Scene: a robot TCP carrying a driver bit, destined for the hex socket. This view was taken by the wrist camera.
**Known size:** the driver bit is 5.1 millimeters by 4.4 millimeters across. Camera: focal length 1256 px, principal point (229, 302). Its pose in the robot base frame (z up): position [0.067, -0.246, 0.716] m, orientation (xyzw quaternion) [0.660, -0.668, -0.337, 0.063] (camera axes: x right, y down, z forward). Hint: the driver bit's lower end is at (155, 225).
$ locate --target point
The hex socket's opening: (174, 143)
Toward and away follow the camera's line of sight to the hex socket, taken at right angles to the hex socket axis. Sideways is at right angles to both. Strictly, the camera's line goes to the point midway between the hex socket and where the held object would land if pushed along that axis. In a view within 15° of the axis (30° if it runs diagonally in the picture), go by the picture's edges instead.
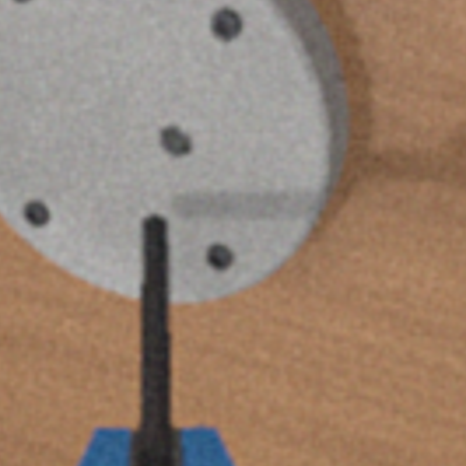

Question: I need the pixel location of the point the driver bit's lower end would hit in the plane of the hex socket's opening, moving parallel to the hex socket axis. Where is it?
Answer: (168, 209)
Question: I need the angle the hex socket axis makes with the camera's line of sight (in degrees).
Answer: 36 degrees
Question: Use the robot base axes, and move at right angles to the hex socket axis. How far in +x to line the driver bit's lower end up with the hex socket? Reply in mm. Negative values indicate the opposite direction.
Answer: 13
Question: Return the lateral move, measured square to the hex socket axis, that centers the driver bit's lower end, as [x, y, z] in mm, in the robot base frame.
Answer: [12.6, -3.1, 0.0]
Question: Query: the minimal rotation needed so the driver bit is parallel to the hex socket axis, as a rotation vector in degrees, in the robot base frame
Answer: [-24, 4, 0]
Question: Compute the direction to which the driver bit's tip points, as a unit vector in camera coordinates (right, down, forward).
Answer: [-0.05, -0.59, 0.81]
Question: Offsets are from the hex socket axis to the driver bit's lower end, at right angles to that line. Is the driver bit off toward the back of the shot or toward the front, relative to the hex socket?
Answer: Toward the back
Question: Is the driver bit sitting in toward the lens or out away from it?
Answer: out
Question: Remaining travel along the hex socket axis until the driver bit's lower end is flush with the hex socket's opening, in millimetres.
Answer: 6 mm
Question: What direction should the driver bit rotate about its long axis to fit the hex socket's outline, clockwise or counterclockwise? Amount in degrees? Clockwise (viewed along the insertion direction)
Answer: Hard to tell from this view: probably between 17 degrees clockwise and 16 degrees counterclockwise. A closer look or another angle would help.
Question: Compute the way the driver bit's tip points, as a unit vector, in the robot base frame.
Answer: [0.07, 0.40, -0.91]
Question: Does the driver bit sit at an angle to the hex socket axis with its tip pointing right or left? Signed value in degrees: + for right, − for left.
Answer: -20
